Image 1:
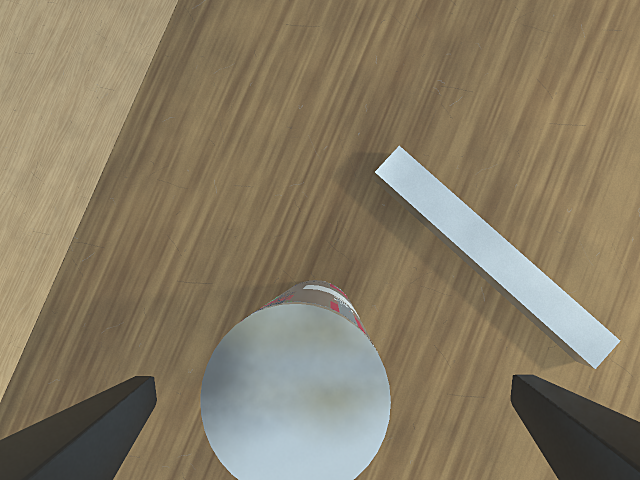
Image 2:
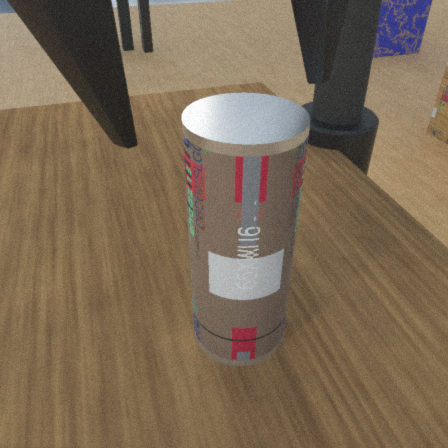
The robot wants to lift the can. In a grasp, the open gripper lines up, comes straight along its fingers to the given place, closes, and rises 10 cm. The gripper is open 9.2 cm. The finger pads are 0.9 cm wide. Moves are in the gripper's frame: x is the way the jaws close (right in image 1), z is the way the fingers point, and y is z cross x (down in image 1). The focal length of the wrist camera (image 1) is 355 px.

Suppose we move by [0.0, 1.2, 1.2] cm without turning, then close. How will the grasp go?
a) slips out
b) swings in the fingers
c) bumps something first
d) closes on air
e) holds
e
